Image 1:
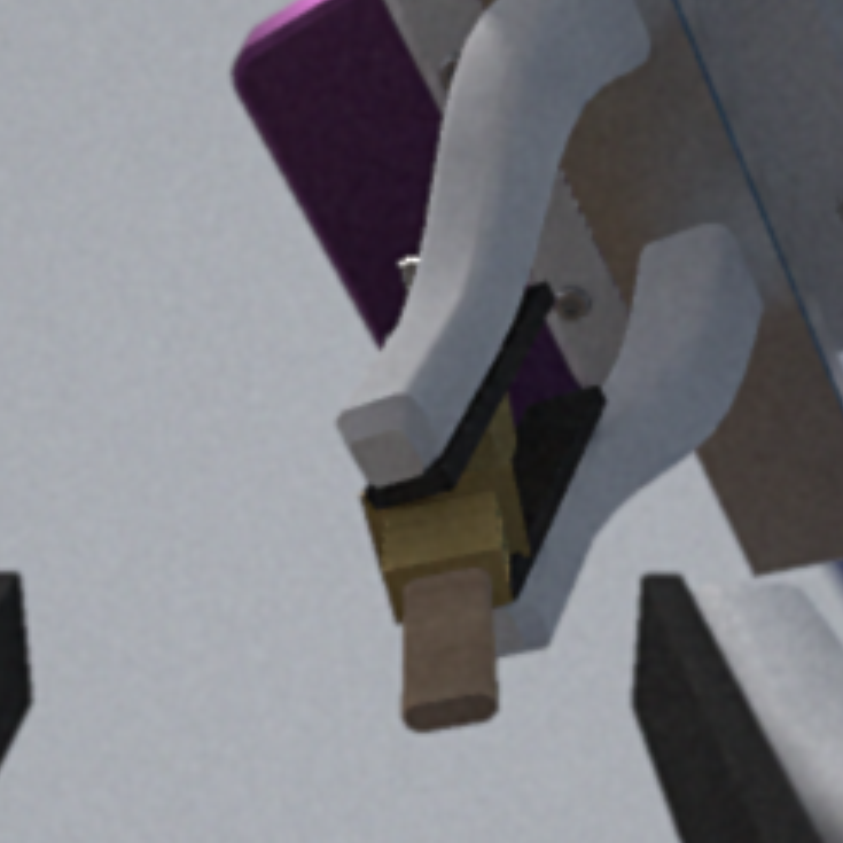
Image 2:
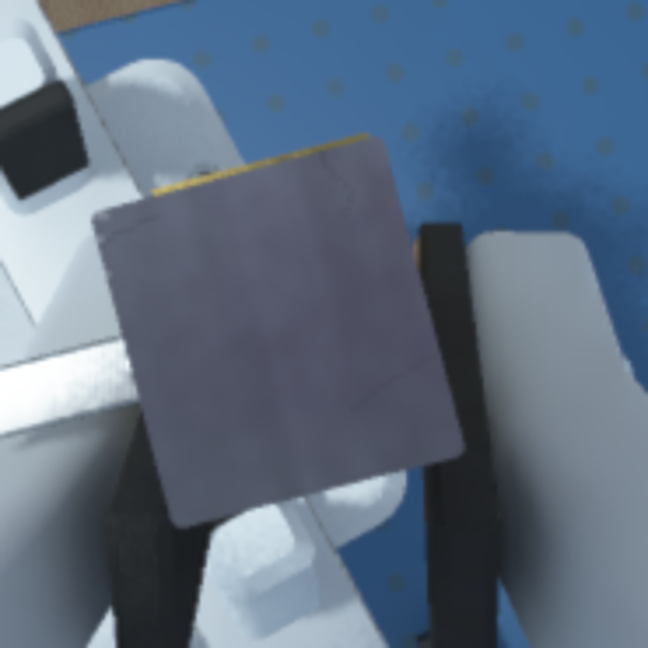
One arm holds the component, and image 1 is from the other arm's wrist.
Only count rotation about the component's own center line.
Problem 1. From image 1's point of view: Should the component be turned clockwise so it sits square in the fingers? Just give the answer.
No
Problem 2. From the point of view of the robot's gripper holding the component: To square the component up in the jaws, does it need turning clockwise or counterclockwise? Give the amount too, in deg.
Clockwise, 15°
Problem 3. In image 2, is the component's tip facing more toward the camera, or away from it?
Away
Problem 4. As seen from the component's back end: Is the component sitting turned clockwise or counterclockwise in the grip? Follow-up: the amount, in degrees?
Counterclockwise, 15°
